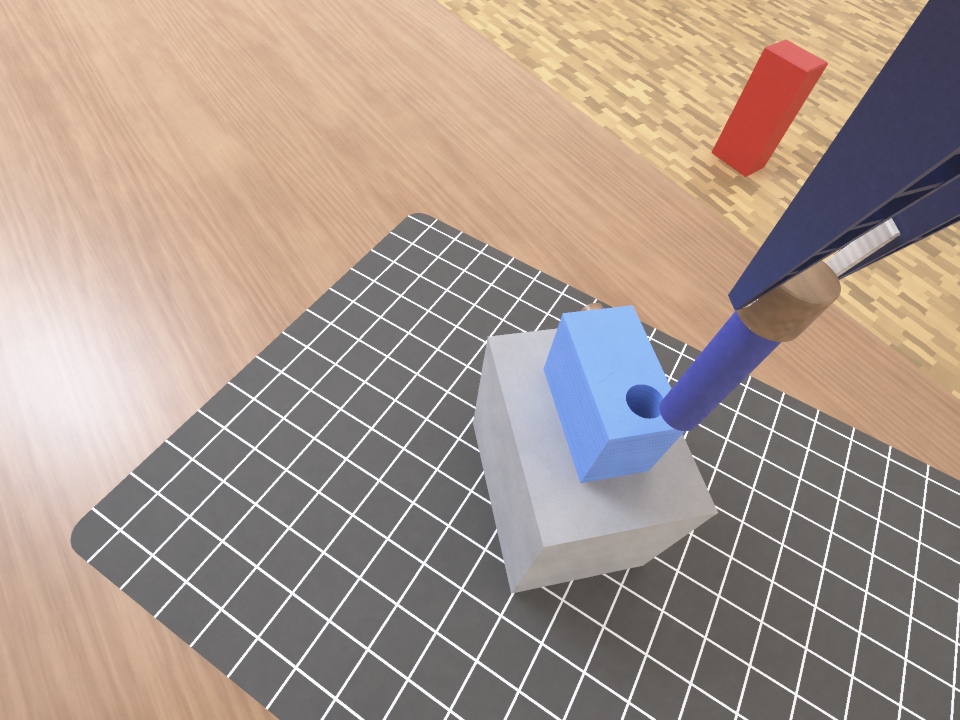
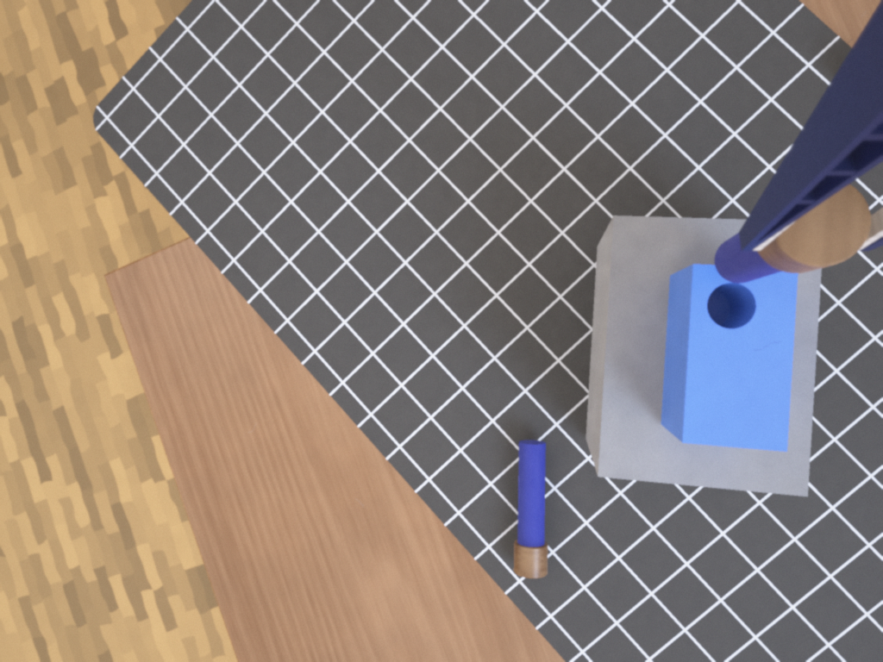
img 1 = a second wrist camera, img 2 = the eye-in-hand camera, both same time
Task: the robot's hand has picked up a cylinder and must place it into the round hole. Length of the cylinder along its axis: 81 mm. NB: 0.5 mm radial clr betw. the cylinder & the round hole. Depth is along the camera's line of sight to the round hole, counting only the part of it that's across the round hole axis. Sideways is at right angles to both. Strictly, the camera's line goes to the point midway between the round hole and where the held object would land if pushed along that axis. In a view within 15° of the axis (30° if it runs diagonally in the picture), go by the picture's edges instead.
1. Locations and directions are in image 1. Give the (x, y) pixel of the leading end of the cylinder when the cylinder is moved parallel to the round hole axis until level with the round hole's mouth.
(663, 431)

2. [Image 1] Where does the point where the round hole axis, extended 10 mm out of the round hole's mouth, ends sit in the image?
(653, 389)

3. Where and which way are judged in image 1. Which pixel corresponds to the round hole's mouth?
(645, 401)

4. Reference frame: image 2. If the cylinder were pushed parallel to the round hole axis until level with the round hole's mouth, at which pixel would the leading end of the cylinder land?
(726, 264)

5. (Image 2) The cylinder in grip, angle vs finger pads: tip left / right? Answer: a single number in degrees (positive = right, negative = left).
12

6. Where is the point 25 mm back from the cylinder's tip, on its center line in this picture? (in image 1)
(709, 380)

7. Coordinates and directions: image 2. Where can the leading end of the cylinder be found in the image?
(739, 260)

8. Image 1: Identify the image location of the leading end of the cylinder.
(679, 412)

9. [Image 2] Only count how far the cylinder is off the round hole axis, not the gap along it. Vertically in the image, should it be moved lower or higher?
Lower

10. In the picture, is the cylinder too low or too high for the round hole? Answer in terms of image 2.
It's too high in the picture.

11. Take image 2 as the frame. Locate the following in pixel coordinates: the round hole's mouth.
(731, 305)

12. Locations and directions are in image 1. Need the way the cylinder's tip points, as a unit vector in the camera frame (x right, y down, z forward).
[-0.13, 0.56, 0.82]

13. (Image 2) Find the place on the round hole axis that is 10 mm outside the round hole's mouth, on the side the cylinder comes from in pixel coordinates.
(738, 304)

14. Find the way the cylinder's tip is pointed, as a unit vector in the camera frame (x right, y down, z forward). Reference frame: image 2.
[0.21, 0.01, 0.98]

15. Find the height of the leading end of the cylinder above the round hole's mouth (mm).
16.9

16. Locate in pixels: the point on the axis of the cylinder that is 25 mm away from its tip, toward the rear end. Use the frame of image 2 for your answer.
(757, 251)

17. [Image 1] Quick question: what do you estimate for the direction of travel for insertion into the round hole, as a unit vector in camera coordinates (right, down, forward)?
[-0.09, 0.55, 0.83]

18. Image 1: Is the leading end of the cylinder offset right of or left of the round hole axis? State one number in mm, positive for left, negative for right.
-13.8

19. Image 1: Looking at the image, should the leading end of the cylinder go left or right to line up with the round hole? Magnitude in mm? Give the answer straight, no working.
13.8 mm left
